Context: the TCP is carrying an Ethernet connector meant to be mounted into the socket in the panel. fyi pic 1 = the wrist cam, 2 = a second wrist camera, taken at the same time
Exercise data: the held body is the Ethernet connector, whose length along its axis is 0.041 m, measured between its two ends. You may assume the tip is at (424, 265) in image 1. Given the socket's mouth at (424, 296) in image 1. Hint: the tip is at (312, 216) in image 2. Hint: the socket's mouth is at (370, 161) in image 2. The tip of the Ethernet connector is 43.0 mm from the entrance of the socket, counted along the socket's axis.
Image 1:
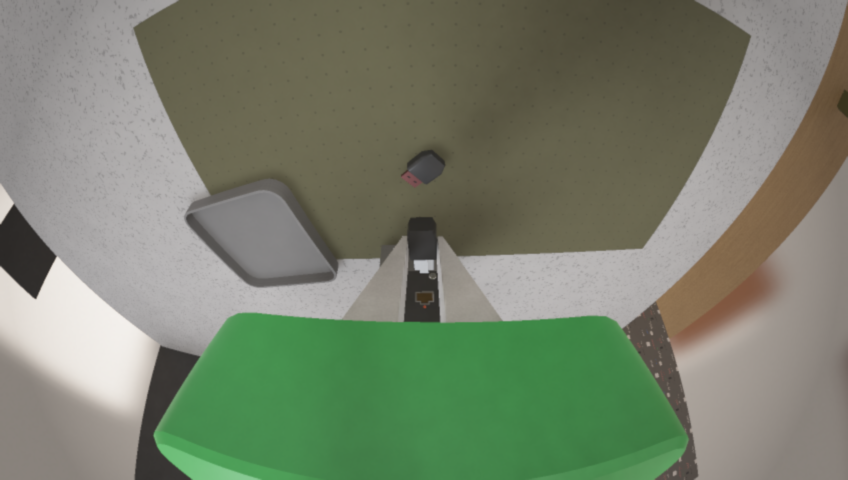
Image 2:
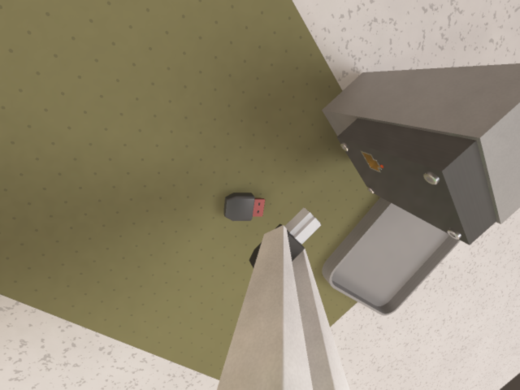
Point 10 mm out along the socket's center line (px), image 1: (424, 290)
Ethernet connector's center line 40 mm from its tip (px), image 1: (421, 225)
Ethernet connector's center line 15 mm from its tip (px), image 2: (292, 235)
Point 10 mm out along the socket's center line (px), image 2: (357, 174)
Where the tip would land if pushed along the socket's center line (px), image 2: (372, 162)
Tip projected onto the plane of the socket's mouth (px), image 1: (424, 298)
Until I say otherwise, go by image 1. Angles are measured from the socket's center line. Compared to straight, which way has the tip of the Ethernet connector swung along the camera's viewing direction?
Away from the camera
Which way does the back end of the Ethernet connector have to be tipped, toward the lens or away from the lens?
Away from the lens
